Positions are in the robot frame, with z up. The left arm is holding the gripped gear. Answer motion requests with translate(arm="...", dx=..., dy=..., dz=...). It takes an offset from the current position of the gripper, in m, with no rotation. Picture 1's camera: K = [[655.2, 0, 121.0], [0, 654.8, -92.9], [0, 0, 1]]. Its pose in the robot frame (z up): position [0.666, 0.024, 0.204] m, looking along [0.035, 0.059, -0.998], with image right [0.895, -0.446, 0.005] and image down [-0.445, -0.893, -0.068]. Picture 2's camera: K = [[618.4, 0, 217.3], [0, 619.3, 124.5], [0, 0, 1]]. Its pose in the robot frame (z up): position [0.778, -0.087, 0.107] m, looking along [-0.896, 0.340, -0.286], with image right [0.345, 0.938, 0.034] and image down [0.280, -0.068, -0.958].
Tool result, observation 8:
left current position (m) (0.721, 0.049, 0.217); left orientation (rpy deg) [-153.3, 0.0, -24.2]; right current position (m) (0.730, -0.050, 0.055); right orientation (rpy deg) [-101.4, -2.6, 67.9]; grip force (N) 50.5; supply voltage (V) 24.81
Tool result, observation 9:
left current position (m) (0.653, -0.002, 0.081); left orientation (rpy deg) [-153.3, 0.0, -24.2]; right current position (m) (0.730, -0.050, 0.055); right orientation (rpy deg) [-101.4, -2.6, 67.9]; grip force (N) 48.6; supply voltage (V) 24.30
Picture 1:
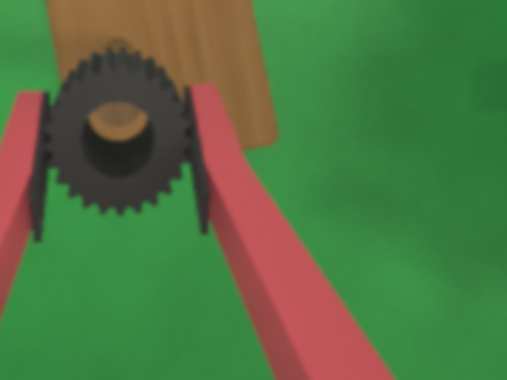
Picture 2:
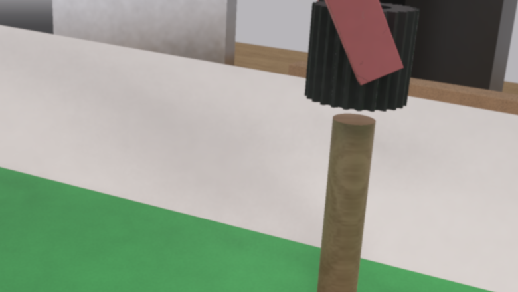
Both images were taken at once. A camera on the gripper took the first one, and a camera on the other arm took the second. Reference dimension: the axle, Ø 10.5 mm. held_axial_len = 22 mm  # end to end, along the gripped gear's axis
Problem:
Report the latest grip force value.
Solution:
48.6 N

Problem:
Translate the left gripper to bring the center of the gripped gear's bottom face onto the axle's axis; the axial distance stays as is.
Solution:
translate(arm="left", dx=0.000, dy=0.000, dz=0.000)
